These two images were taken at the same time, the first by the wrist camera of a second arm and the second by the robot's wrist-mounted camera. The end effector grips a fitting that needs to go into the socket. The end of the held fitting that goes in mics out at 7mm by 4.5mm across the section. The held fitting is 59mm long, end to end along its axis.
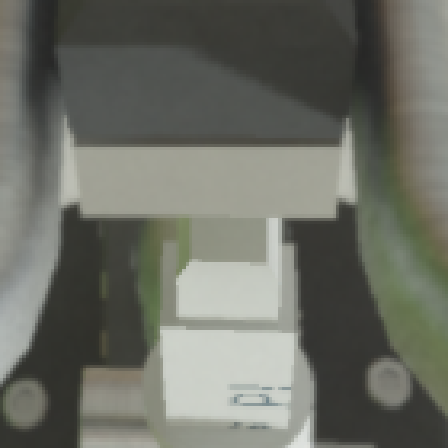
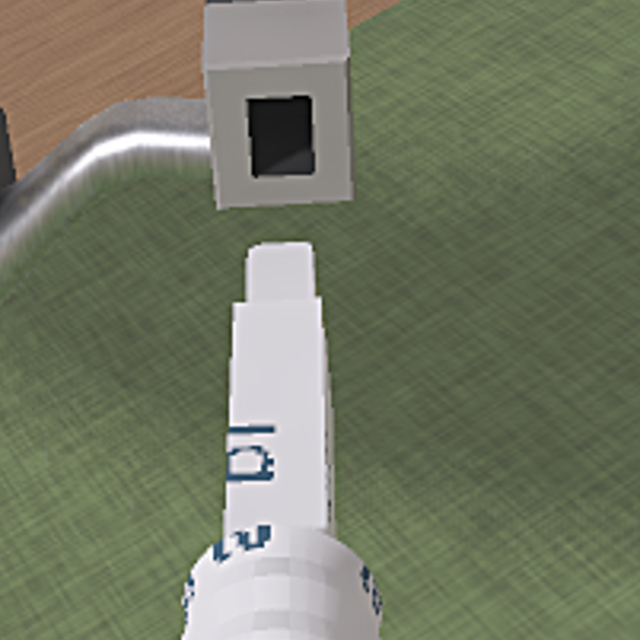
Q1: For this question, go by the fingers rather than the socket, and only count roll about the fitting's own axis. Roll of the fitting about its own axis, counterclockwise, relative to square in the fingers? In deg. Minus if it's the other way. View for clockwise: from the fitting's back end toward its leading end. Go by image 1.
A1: 4.6
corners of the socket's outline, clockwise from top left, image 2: (245, 99), (311, 95), (315, 174), (252, 177)
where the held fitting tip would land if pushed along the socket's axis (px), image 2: (280, 123)
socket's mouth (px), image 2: (281, 137)
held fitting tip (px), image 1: (228, 236)
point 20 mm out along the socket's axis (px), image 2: (285, 285)
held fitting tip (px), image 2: (284, 271)
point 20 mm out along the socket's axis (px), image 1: (208, 235)
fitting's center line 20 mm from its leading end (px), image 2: (283, 462)
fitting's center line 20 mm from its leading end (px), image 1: (228, 335)
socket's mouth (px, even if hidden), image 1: (206, 115)
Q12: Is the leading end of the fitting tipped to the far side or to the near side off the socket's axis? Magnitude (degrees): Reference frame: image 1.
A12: 1.0° to the far side
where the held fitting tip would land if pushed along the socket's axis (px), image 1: (229, 114)
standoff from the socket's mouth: 20.2 mm
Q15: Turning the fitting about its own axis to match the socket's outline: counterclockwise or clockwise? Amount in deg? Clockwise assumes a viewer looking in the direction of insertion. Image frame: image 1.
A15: 1.5° clockwise
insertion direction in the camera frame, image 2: [0.02, -0.58, 0.82]
